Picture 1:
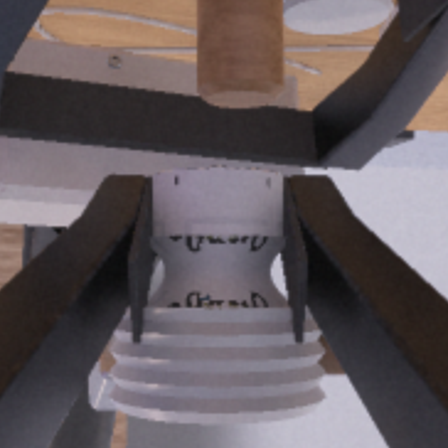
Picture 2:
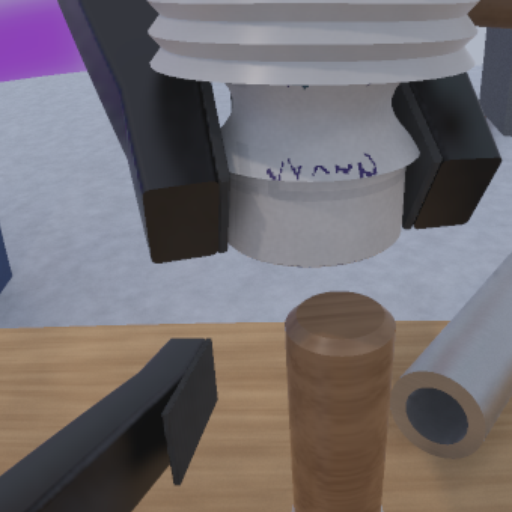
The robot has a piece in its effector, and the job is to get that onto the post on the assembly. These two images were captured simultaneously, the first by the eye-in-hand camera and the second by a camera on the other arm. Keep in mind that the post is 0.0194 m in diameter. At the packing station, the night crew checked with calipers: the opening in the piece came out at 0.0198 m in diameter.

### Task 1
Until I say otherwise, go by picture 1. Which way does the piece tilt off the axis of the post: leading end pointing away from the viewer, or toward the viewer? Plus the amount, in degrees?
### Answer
0 degrees
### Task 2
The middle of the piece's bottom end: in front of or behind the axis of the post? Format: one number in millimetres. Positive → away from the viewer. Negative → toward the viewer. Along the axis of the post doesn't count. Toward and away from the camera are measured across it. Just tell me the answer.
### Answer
-0.5
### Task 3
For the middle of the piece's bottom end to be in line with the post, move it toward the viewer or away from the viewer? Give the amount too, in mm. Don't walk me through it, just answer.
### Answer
0.5 mm away
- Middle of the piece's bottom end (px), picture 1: (217, 176)
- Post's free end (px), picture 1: (240, 99)
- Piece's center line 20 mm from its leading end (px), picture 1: (217, 269)
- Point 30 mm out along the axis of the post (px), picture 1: (240, 236)
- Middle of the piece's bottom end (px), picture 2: (311, 225)
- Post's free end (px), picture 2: (340, 313)
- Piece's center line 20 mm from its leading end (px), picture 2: (312, 102)
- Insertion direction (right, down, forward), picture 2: [-0.04, 0.80, 0.60]
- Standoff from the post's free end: 17.1 mm
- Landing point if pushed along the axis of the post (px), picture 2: (312, 316)
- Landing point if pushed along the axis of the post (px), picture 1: (217, 99)
